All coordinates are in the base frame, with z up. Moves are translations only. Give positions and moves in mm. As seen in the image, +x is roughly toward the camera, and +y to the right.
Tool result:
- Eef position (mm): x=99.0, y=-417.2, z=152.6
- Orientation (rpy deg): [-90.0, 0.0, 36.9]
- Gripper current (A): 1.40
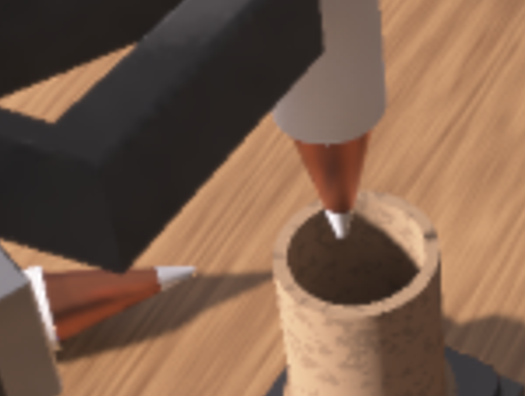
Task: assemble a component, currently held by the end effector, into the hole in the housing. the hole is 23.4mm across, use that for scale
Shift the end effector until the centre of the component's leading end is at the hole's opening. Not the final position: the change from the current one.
x=-1.6, y=1.9, z=-6.7
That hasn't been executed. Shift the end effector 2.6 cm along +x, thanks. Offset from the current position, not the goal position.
x=26.0, y=0.0, z=0.0
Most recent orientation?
[-90.0, 0.0, 36.9]
